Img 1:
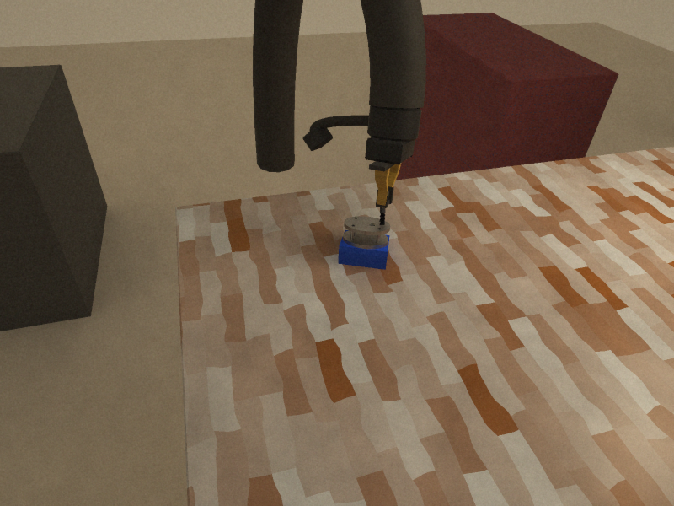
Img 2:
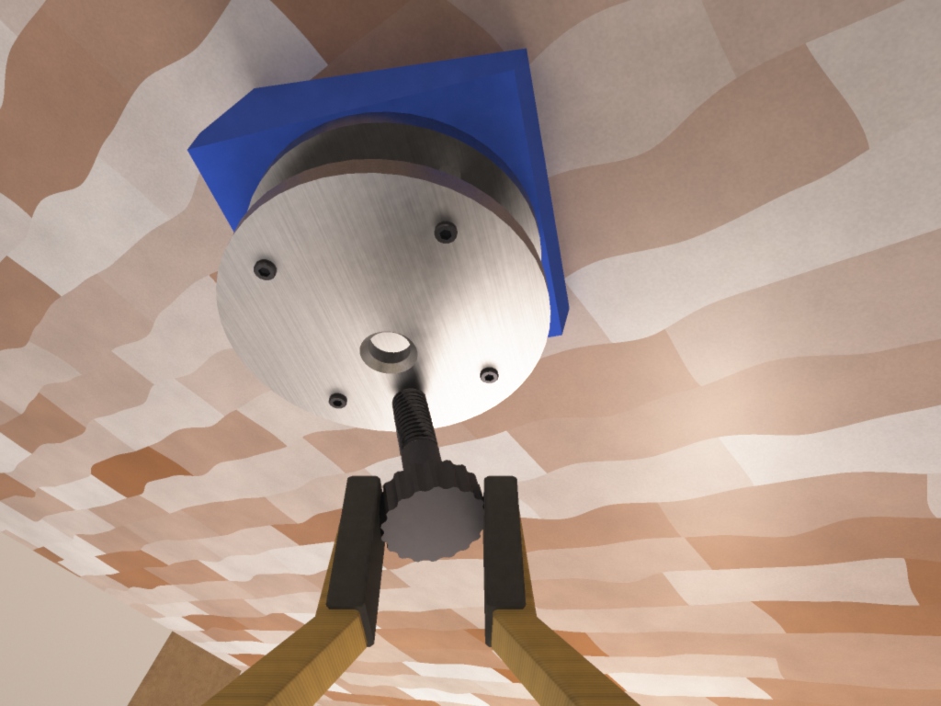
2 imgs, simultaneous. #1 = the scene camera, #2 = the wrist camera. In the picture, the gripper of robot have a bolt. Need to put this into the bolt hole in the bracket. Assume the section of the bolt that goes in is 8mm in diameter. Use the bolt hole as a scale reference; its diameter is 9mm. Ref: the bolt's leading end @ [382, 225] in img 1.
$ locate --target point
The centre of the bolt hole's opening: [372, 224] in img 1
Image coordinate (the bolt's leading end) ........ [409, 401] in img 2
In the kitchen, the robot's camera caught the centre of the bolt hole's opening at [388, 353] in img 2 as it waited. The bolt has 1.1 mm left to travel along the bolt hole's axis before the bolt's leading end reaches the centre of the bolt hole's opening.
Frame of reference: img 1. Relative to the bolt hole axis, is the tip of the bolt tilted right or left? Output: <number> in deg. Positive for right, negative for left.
5

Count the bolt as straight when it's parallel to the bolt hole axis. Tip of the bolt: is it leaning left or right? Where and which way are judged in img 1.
Right.

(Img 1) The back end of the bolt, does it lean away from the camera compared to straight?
Yes
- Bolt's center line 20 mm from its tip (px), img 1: [382, 210]
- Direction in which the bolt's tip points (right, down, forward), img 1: [-0.01, 0.99, 0.15]
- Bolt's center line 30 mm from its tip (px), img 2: [429, 500]
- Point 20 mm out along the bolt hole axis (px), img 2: [378, 426]
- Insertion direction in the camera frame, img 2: [0.00, -0.67, 0.74]
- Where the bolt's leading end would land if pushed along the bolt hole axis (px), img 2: [409, 397]
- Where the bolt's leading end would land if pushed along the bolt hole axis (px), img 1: [382, 225]
